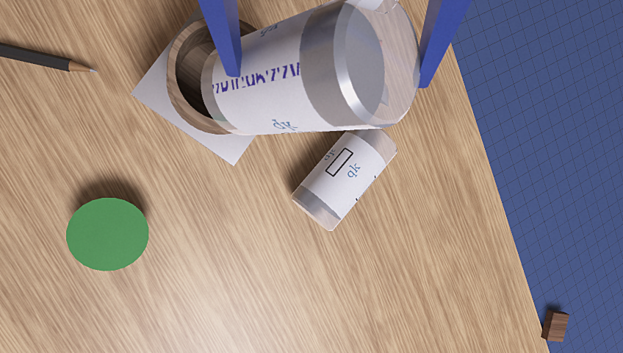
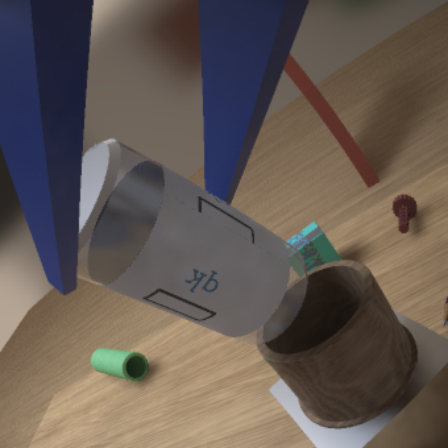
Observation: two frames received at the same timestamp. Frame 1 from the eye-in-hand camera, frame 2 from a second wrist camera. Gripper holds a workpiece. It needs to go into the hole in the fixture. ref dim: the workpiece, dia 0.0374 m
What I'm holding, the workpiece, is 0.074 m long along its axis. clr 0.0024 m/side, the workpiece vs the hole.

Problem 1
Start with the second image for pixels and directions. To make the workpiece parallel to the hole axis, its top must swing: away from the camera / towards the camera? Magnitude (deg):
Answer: away, 19 degrees
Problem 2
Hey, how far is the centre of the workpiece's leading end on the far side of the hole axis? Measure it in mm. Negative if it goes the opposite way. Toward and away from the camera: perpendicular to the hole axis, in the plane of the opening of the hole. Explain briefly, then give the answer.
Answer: Bottom at [267, 293], hole at [311, 307]
Gap along the axis ≈ 13.5 mm
Pushed straight in, it lands at [288, 320]
Its miss has a component of 3.9 px away from the camera
Scale that way ≈ 1.47 px/mm
Offset = 3.9 / 1.47 = 2.7 mm
Final answer: +2.7
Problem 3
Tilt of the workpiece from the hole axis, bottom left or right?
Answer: right
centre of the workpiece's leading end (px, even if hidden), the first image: [240, 89]
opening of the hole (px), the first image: [225, 73]
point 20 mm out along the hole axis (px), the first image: [230, 64]
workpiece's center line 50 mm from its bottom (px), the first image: [325, 71]
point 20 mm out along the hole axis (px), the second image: [280, 265]
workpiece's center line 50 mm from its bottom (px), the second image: [149, 233]
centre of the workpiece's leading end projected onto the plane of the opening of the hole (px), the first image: [236, 93]
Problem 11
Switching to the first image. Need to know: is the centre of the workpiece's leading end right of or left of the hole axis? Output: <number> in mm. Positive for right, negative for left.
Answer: +4.6
